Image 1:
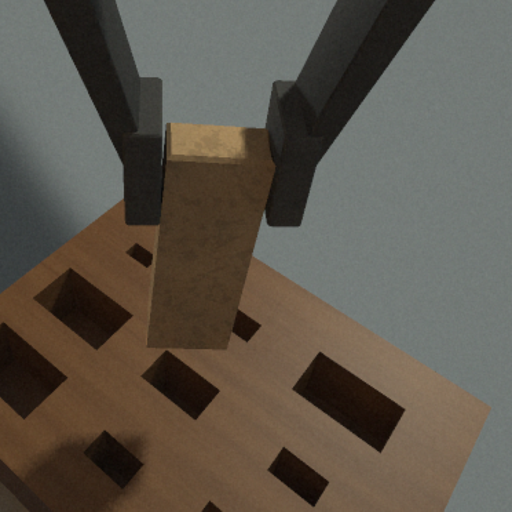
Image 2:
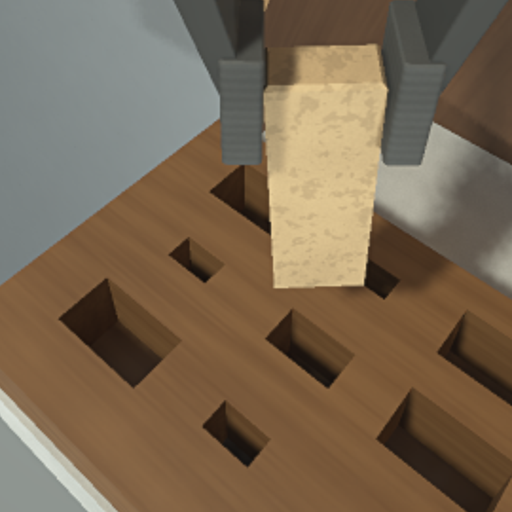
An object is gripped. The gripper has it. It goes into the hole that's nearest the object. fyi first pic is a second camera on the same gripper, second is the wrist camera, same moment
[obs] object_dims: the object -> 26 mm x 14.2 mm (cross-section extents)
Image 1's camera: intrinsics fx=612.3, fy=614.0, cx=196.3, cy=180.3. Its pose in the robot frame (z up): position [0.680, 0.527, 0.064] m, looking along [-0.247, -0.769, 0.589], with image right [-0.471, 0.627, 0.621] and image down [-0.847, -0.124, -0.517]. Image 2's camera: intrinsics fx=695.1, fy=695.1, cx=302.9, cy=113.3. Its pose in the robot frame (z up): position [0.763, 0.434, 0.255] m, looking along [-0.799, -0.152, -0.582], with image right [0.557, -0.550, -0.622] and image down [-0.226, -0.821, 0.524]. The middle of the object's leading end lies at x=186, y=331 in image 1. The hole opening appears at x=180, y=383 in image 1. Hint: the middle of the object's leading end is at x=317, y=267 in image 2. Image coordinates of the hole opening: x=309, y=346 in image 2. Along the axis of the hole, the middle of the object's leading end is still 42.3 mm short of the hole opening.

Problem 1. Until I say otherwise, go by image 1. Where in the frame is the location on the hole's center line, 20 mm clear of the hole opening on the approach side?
x=182, y=356
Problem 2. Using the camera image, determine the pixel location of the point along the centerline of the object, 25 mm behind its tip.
x=194, y=285
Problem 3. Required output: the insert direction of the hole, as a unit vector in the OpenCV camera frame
[-0.06, 0.72, 0.69]
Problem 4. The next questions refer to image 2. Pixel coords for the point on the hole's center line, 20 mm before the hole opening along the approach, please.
x=313, y=316
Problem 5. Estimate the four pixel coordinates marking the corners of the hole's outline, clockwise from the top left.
x=292, y=307, x=355, y=354, x=328, y=389, x=264, y=338
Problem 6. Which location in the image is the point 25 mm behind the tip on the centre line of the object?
x=319, y=218
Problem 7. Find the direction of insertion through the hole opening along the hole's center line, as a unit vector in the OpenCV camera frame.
[-0.05, 0.71, 0.70]
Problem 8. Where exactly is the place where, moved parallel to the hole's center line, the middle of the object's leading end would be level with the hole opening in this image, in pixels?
x=309, y=336
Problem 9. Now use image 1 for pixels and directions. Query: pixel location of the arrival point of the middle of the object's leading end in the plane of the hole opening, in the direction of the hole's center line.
x=180, y=392
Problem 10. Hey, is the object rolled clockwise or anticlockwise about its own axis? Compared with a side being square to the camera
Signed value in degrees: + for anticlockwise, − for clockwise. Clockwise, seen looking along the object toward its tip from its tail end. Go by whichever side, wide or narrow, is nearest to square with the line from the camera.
11
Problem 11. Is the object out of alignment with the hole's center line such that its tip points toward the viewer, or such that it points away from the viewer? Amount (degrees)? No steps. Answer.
2 degrees toward
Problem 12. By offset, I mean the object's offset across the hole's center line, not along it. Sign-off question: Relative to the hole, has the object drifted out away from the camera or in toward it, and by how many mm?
In toward the camera, 4 mm
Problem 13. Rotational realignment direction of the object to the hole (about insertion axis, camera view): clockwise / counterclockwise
clockwise
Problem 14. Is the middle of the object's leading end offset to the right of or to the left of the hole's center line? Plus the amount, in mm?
0 mm
